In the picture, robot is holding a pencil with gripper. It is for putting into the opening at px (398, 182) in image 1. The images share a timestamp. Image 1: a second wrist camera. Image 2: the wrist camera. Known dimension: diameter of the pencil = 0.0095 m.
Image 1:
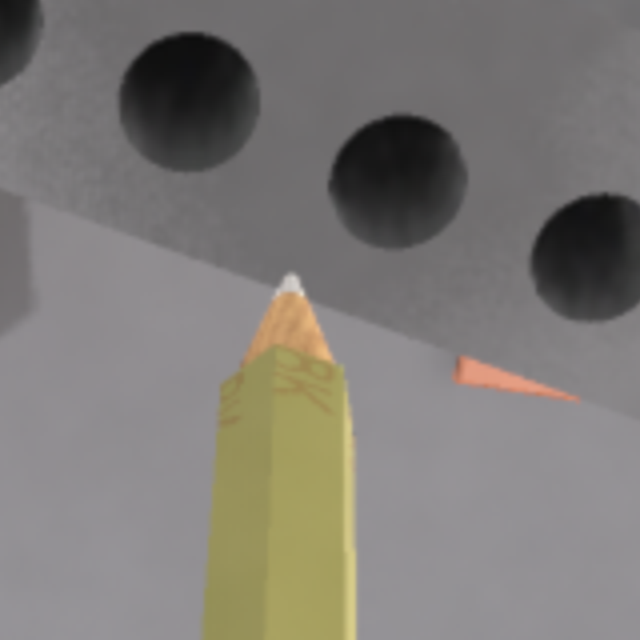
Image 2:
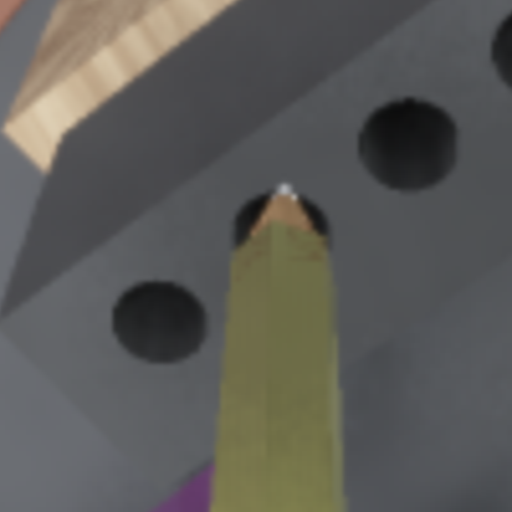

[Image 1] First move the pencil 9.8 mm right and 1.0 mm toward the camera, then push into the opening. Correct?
No. Swing the pencil's tail end 6.5 degrees right, pivoting on its leading end. Then make that move, and guide it straight in.
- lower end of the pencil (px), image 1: (290, 280)
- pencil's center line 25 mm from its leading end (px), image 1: (286, 433)
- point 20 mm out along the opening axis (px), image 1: (436, 284)
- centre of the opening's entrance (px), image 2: (281, 236)
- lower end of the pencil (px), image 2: (284, 188)
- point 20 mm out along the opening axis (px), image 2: (272, 332)
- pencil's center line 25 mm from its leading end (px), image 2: (283, 285)
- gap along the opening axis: 8.6 mm
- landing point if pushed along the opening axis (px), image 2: (287, 152)
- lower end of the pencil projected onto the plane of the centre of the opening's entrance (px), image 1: (279, 237)
